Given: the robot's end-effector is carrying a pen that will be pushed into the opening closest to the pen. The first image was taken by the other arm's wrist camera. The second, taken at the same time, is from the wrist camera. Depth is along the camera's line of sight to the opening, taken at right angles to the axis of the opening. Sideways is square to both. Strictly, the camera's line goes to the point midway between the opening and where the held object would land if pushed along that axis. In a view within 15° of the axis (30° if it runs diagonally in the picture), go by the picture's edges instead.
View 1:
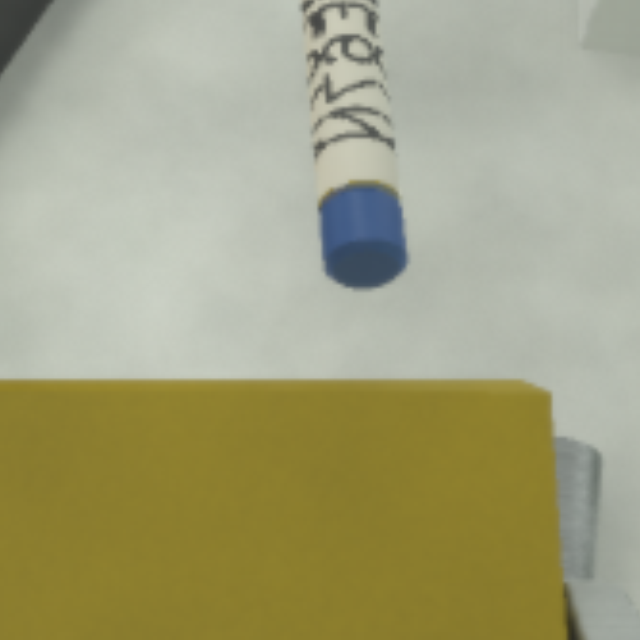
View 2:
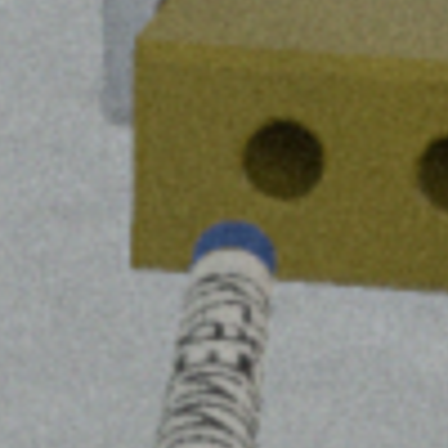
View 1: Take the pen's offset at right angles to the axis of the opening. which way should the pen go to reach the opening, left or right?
left

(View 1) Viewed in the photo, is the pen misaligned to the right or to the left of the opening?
Right

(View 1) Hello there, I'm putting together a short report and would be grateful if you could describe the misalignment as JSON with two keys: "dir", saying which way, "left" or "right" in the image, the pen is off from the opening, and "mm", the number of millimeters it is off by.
{"dir": "right", "mm": 2.9}

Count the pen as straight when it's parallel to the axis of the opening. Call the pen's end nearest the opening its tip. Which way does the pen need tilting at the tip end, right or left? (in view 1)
Left

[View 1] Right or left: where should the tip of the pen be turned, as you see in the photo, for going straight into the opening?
left

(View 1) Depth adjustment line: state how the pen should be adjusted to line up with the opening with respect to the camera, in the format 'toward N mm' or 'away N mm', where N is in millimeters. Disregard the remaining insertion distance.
toward 5.0 mm

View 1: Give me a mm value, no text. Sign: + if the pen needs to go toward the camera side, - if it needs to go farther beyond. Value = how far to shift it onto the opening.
5.0

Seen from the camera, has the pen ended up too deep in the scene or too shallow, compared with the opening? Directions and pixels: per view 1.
Too deep

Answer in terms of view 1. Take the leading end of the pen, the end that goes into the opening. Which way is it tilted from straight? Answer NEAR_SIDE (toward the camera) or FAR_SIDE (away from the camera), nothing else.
NEAR_SIDE

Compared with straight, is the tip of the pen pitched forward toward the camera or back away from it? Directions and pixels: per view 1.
The tip is pitched forward toward the camera.

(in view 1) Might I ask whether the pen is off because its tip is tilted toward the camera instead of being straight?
Yes
